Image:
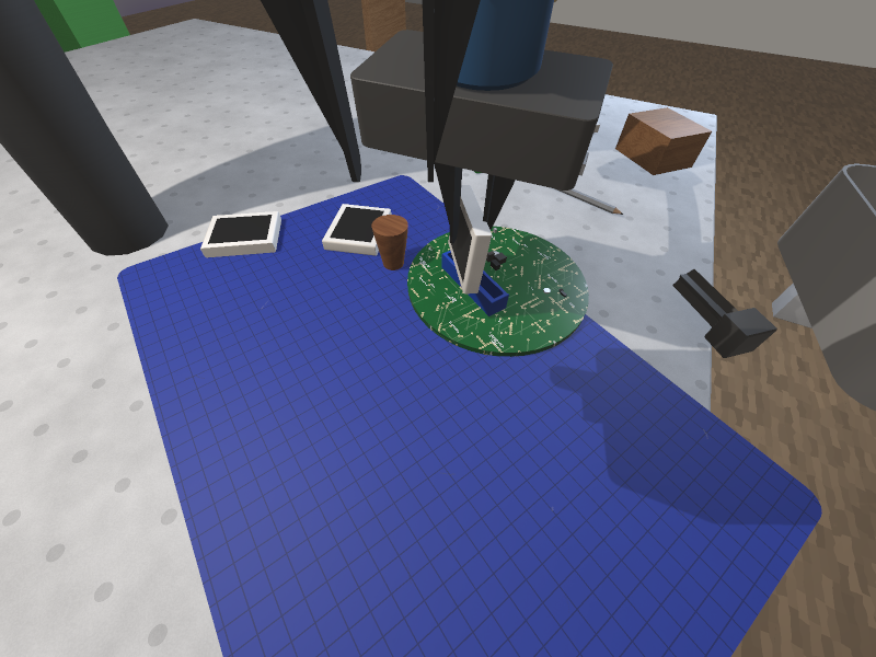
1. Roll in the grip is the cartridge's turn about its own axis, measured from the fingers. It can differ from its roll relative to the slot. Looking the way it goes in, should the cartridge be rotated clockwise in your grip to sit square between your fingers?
Yes
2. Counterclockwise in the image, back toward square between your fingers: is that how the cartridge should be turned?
No
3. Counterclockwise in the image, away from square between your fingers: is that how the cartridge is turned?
Yes
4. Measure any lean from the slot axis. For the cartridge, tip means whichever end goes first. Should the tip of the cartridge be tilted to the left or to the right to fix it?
The tip should be tilted to the right.
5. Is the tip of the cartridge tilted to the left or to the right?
The tip is tilted to the left.
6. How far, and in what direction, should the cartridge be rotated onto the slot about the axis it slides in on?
23.4 degrees counterclockwise
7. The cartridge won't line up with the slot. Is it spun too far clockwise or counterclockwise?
It's spun 23.4° too far clockwise.
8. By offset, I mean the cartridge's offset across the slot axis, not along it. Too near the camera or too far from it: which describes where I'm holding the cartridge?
Too near the camera.
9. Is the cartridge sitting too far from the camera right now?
No
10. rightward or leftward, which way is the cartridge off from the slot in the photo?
leftward
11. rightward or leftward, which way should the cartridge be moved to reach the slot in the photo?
rightward
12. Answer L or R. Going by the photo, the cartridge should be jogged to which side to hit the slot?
R
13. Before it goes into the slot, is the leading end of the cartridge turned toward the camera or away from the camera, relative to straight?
toward
